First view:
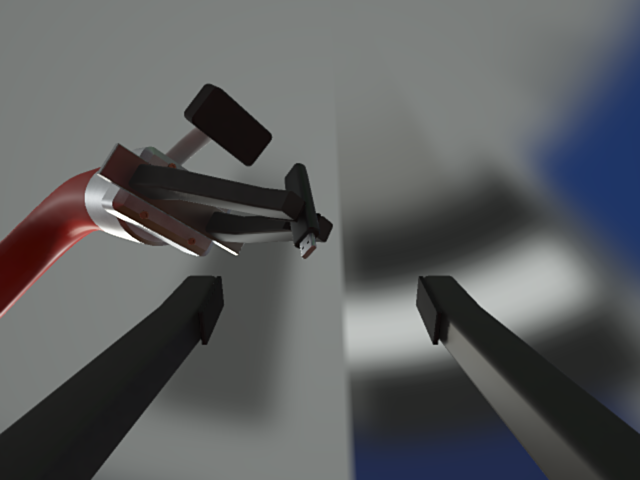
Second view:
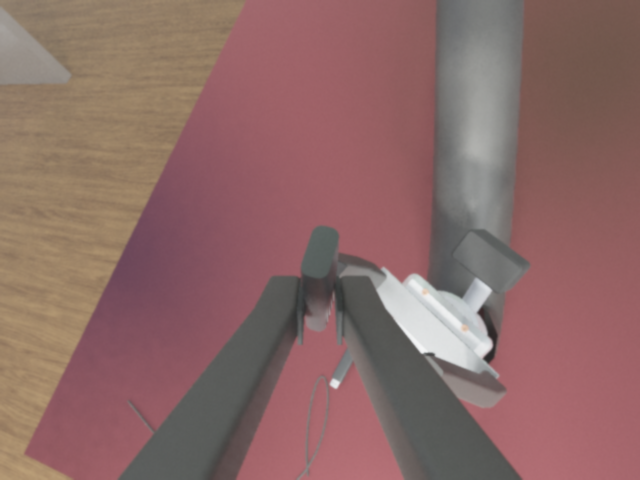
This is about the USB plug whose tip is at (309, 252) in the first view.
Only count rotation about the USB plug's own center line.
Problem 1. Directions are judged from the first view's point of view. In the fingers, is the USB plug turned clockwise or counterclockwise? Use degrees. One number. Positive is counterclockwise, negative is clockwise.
16
